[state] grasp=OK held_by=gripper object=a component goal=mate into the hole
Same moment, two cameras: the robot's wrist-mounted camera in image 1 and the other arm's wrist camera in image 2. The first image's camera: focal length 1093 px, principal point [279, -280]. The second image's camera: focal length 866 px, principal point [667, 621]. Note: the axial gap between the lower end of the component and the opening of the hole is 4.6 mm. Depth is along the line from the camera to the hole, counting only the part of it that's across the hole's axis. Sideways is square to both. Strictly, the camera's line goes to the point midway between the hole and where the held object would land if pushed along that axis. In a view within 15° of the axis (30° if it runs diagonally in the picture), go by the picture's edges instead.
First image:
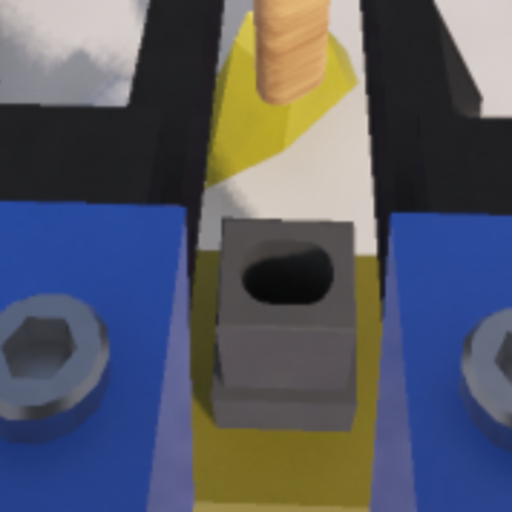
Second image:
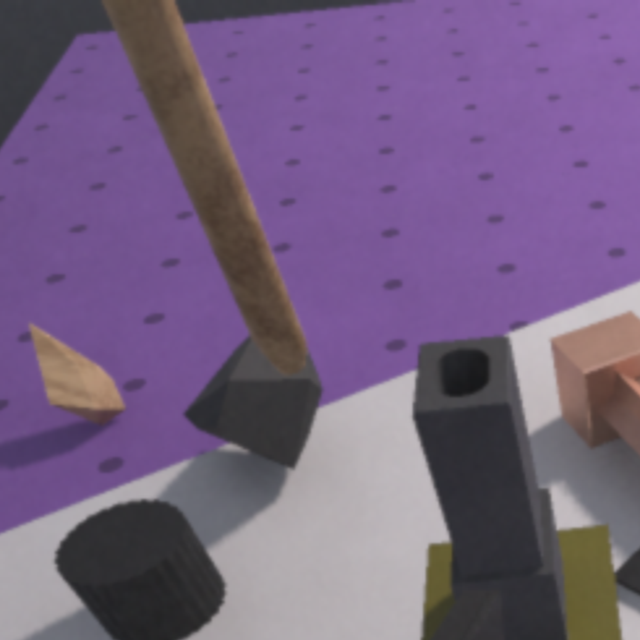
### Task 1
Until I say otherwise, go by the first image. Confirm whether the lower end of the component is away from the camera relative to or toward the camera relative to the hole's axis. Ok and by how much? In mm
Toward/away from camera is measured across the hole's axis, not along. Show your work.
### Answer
The first image: leading end at [290, 89], hole at [287, 272]
The second image: leading end at [288, 363], hole at [462, 371]
Let g be the gap along the axis, d the offset away from the first image's camera, and s the offset to the right in the first image
s ≈ -0.1 mm
In the first image it looks 26.1 mm out along the axis: 0.28 g + 0.96 d = 26.1
In the second image it looks 6.0 mm out along the axis: 0.85 g + 0.08 d + 0.52 s = 6.0
Solving: g = 4.7 mm, d = 25.8 mm
Answer: Away, 25.8 mm
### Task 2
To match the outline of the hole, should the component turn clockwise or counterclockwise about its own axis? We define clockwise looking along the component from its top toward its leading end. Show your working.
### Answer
Across its leading end, its midline runs from [271, 99] to [308, 80]
Matched to the hole, that would run from [269, 89] to [311, 90]
So it's rolled about 29° counterclockwise
Answer: Clockwise
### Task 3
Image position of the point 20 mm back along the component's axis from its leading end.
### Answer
[291, 30]
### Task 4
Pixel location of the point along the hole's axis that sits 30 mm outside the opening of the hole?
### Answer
[288, 198]
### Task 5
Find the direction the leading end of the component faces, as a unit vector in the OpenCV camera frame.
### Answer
[0.00, 0.68, 0.73]
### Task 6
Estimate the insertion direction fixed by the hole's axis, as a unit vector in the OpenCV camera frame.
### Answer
[0.00, 0.68, 0.73]
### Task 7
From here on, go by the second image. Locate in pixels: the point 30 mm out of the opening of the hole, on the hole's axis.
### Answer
[415, 178]
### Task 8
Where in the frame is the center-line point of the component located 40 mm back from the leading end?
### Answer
[167, 71]
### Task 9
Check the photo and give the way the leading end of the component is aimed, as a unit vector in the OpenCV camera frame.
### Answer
[0.03, 0.65, 0.76]
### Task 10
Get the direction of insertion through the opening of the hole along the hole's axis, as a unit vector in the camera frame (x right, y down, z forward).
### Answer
[0.03, 0.65, 0.76]
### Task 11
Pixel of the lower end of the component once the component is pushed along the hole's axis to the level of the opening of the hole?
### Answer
[299, 388]
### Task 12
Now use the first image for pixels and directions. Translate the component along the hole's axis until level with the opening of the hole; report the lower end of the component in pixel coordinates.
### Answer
[290, 101]
